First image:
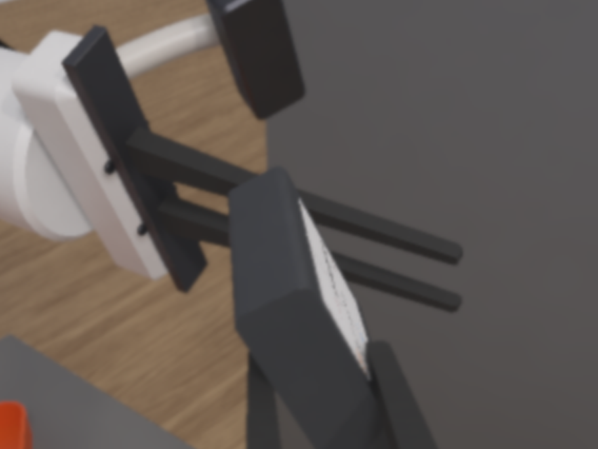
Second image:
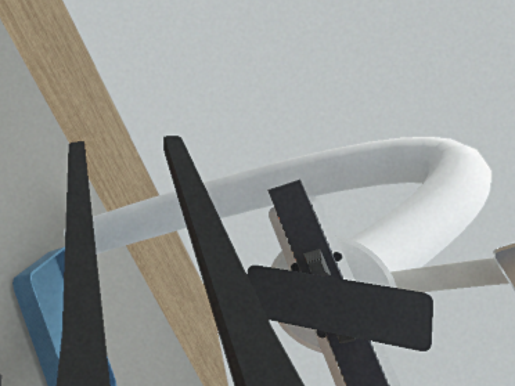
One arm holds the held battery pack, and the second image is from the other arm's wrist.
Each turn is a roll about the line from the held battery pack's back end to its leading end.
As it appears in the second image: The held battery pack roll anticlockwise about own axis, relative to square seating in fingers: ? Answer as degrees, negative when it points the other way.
-26
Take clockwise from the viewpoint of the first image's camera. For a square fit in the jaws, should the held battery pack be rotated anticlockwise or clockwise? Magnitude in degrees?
26 deg clockwise
